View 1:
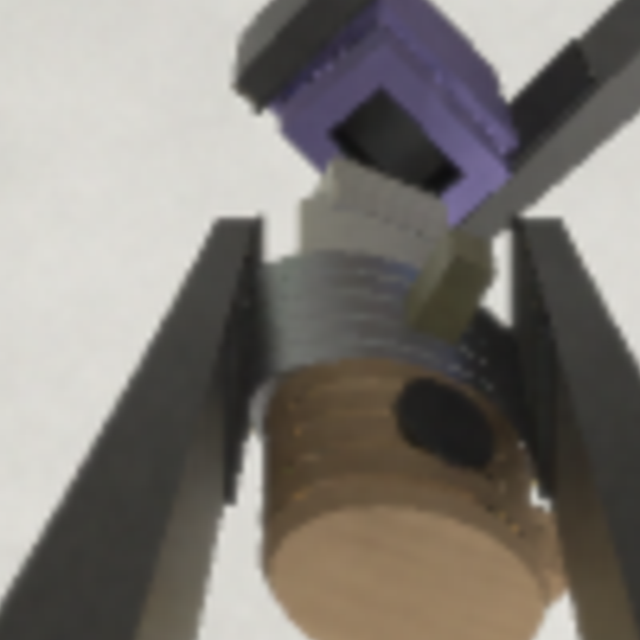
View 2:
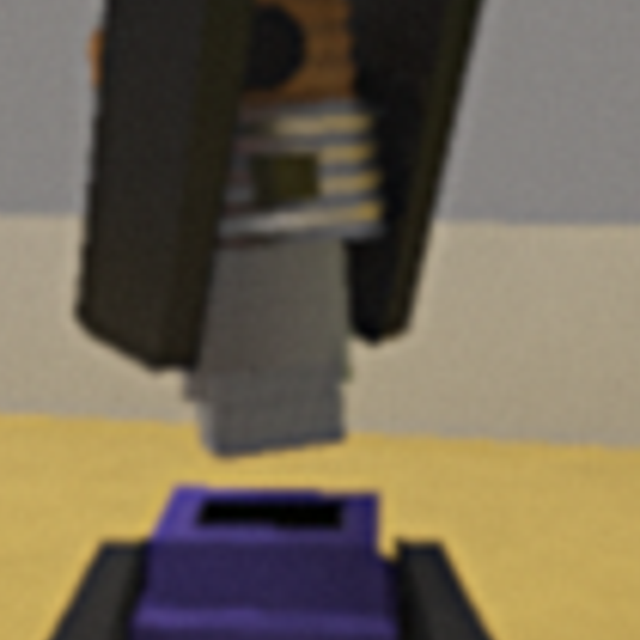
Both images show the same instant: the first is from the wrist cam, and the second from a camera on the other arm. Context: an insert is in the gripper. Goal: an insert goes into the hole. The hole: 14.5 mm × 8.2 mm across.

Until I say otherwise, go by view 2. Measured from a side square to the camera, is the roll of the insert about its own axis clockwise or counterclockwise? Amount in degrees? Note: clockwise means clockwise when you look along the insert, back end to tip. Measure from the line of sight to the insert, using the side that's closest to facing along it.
counterclockwise, 15 degrees
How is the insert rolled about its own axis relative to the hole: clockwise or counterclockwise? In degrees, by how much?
counterclockwise, 22 degrees
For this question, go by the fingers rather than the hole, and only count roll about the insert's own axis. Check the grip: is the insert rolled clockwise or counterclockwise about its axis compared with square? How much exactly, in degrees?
clockwise, 27 degrees
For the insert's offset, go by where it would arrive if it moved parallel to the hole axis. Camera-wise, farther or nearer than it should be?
Farther
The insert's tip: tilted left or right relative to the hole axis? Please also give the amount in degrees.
right, 4 degrees
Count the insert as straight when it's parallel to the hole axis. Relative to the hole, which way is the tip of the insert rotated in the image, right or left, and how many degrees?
Right, 4 degrees
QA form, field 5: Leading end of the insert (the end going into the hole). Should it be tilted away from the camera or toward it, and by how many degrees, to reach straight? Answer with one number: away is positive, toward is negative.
4°
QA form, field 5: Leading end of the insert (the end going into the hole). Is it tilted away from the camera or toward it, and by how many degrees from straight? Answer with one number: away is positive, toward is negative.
-4°
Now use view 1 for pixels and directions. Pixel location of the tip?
(373, 204)
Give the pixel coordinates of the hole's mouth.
(396, 155)
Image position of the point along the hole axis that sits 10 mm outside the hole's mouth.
(401, 198)
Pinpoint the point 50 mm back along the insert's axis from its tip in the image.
(407, 585)
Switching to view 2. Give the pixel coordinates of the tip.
(271, 445)
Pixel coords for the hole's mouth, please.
(270, 513)
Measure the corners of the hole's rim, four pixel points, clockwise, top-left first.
(205, 498), (343, 502), (340, 529), (194, 525)
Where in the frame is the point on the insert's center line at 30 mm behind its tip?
(251, 161)
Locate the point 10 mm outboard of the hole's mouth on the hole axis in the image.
(270, 416)
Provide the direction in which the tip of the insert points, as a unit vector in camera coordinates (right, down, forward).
[0.07, 1.00, -0.05]
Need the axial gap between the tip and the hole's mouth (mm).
5.8 mm
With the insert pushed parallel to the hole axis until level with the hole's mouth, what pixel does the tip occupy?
(271, 500)
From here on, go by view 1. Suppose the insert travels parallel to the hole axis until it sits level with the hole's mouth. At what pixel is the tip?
(371, 178)
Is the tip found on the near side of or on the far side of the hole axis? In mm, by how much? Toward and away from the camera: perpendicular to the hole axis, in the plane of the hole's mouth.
far side, 2.5 mm
